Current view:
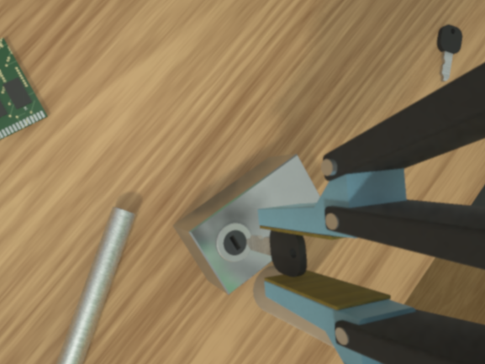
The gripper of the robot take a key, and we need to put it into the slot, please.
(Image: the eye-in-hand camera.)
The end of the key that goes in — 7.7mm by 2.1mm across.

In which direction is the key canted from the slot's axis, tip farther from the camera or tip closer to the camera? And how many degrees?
0.0 deg
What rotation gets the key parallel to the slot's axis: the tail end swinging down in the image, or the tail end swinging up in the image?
Down
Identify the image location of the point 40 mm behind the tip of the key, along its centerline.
(302, 254)
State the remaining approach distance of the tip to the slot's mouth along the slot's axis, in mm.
18.8 mm
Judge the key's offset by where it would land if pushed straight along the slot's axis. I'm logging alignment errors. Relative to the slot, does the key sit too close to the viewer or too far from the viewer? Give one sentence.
It sits too close to the viewer.
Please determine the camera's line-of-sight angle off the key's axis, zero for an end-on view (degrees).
29.9 deg
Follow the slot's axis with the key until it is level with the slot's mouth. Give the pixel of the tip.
(231, 235)
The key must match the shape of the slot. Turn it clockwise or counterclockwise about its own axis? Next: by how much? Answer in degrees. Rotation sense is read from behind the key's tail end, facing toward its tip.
Counterclockwise, 28.0 deg
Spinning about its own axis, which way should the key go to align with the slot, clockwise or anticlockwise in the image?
It should go anticlockwise.
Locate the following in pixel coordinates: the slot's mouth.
(235, 242)
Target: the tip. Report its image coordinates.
(248, 240)
